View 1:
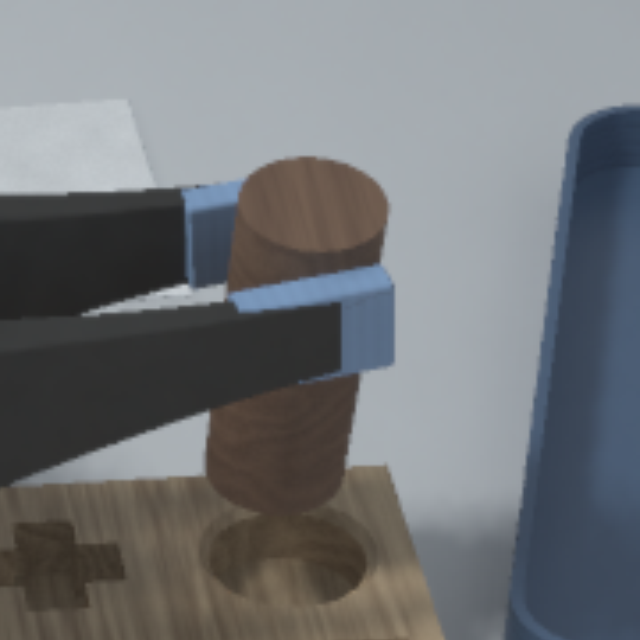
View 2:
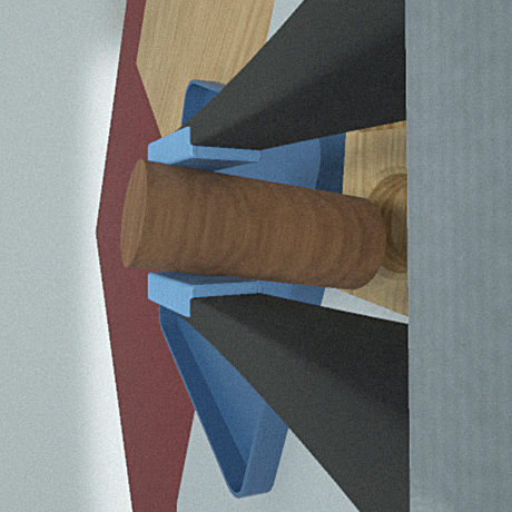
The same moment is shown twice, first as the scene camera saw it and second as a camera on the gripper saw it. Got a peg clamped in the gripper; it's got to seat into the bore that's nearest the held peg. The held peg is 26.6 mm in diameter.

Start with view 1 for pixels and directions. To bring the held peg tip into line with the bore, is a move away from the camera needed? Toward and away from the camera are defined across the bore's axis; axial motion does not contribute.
no
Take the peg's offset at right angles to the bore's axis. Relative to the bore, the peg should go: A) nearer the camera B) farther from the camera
A
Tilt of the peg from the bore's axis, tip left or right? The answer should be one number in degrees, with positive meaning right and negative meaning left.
-3
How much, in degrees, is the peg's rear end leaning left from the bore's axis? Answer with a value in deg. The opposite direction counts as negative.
-3
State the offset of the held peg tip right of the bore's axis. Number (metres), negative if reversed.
-0.004
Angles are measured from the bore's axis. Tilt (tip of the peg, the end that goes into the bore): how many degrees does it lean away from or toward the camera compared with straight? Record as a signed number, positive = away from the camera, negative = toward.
7°
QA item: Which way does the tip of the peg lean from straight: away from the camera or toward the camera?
The tip leans 7° away from the camera.
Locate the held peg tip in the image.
(273, 467)
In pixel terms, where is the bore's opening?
(288, 551)
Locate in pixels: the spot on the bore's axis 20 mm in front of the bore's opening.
(295, 467)
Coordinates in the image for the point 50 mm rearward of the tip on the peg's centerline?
(304, 264)
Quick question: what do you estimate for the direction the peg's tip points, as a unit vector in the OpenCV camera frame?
[0.03, 0.68, 0.73]
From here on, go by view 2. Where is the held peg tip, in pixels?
(352, 242)
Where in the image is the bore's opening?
(392, 223)
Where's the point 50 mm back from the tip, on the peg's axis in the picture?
(186, 220)
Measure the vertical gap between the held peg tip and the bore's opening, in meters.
0.016 m
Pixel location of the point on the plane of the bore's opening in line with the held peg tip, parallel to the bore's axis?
(398, 242)
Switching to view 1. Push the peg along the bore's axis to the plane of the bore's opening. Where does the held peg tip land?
(268, 535)
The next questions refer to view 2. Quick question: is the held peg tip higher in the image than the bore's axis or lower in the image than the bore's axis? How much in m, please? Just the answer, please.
lower, 0.006 m
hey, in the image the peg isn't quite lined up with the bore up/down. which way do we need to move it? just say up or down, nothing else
up
